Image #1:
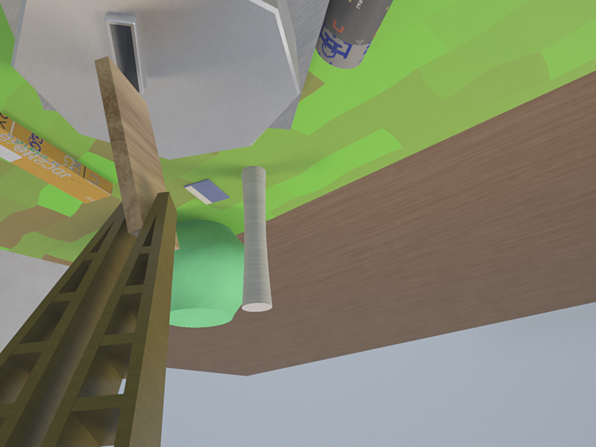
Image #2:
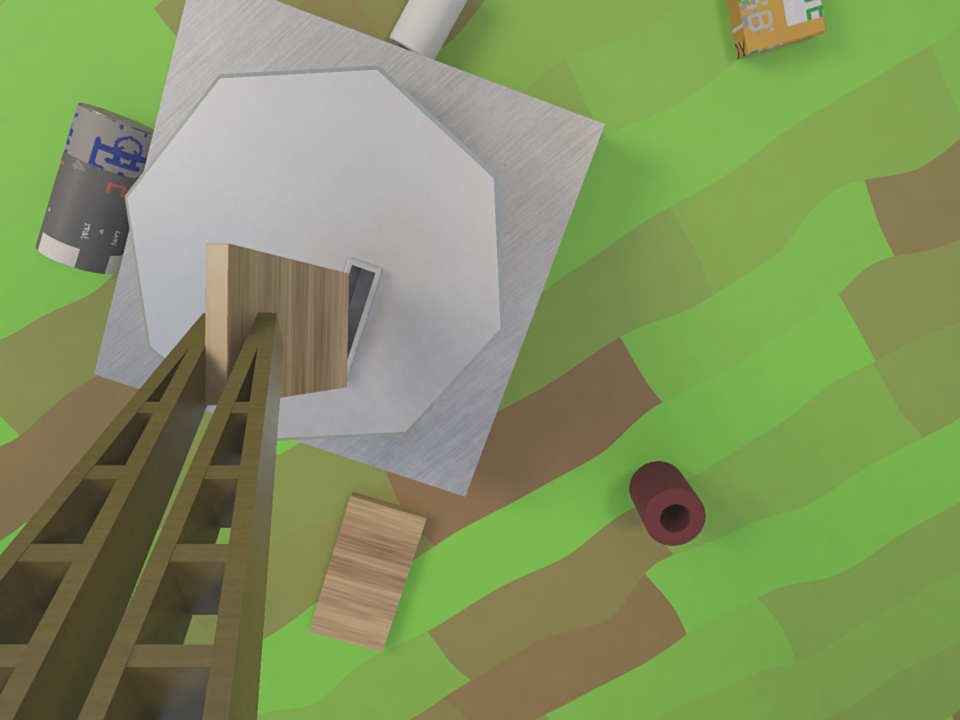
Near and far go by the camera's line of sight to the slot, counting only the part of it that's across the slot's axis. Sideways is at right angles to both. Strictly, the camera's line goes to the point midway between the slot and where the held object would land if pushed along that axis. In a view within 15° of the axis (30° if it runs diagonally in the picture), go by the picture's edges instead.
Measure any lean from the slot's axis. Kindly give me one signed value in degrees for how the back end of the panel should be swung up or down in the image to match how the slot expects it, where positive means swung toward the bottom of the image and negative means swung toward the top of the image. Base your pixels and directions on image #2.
+11°
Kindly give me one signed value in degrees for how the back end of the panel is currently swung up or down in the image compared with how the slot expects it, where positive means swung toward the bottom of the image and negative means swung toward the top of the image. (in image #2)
-11°
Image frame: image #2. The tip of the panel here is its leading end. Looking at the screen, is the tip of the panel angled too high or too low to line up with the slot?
Too low
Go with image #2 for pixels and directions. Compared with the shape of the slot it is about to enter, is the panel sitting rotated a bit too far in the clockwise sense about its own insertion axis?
No
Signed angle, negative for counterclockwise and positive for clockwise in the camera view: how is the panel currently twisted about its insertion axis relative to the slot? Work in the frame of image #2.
-20°
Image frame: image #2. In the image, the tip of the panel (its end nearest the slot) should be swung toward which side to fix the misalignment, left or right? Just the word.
left
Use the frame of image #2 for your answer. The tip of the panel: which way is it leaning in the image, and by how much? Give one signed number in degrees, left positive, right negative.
-11°
